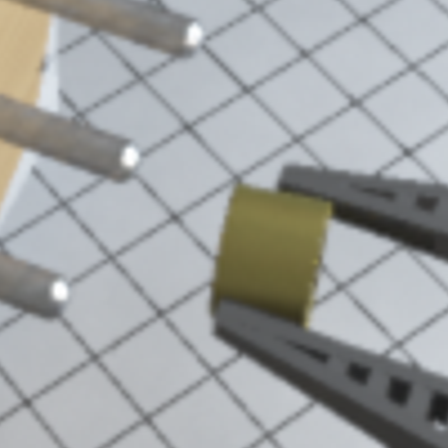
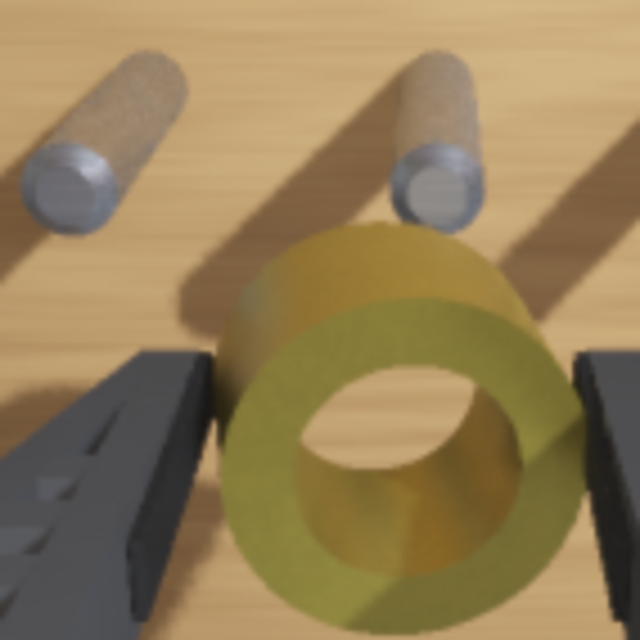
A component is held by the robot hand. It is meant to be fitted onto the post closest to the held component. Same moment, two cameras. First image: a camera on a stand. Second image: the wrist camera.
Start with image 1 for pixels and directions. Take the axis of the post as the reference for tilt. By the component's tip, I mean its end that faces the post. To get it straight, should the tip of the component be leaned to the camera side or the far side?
Lean it 5° to the far side.
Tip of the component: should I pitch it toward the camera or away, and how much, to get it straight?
Away, 5°
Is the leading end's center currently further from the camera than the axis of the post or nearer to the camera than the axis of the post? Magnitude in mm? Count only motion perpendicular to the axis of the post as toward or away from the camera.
Further, 5 mm
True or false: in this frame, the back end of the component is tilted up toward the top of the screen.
True
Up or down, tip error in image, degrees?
Down 7°
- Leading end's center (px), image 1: [223, 249]
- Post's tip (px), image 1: [136, 165]
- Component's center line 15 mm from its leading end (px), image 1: [301, 266]
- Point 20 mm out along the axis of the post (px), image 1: [234, 201]
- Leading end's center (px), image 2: [376, 377]
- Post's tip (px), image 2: [437, 195]
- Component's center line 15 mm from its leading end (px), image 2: [402, 455]
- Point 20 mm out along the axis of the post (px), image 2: [437, 263]
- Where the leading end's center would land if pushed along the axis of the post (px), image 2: [384, 297]
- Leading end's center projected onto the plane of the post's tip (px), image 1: [126, 213]
